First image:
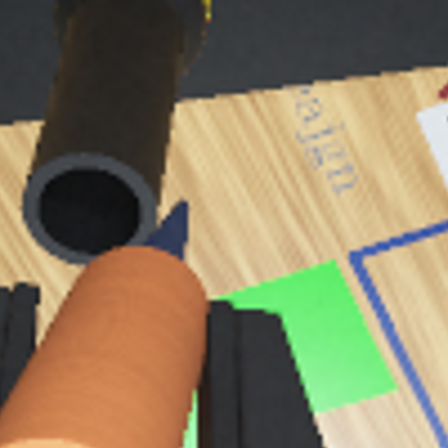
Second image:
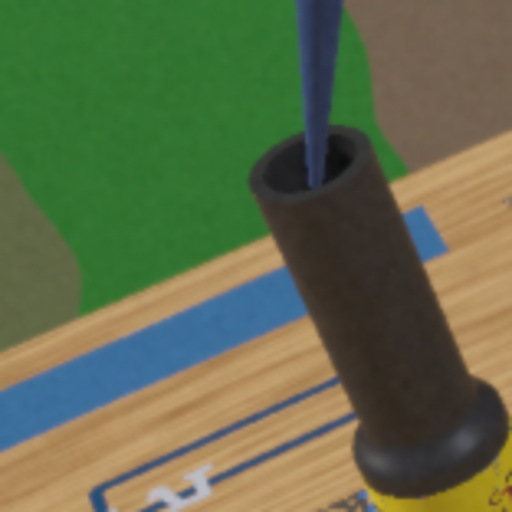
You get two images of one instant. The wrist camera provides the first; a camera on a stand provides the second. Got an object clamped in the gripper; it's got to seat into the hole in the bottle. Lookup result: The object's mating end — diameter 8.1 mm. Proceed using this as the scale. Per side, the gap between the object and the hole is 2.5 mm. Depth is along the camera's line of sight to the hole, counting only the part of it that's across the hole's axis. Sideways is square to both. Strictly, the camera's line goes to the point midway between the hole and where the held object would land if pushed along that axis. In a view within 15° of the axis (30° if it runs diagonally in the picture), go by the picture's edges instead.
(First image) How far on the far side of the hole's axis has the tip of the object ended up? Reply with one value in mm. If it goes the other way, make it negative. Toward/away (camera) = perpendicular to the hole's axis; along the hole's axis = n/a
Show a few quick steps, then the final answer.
The first image: tip at (182, 206), hole at (89, 212)
The second image: tip at (315, 184), hole at (310, 163)
Let g be the gap along the axis, d the offset away from the first image's camera, and s the offset to the right in the first image
s ≈ 11.3 mm
In the first image it looks -3.1 mm out along the axis: 0.57 g + 0.82 d - 0.04 s = -3.1
In the second image it looks -2.9 mm out along the axis: 0.85 g + 0.27 d - 0.45 s = -2.9
Solving: g = 4.6 mm, d = -6.4 mm
Final answer: -6.4

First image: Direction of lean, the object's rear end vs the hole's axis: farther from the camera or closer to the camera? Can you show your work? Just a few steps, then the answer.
If it were straight, the object would be seen about 34° from end-on
It's seen about 14° from end-on
Its rear end leans 34 - 14 = 20° closer to the camera, so its tip points farther from the camera
Final answer: closer

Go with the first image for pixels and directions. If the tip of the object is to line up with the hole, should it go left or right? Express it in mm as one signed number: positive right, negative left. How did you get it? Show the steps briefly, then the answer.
Tip at (182, 206), hole at (89, 212)
Gap along the axis ≈ 4.5 mm
Pushed straight in, it lands at (185, 185)
Its miss has a component of 90.1 px right
Scale that way ≈ 7.99 px/mm
Offset = 90.1 / 7.99 = 11.3 mm
Final answer: -11.3

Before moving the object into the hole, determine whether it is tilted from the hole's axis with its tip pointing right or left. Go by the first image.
right
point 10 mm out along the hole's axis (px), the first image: (79, 257)
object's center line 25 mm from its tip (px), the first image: (161, 259)
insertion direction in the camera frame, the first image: [0.09, -0.59, 0.81]
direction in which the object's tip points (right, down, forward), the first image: [0.11, -0.26, 0.96]
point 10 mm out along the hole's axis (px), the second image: (284, 106)
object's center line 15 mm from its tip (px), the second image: (317, 93)
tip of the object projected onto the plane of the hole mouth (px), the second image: (327, 210)
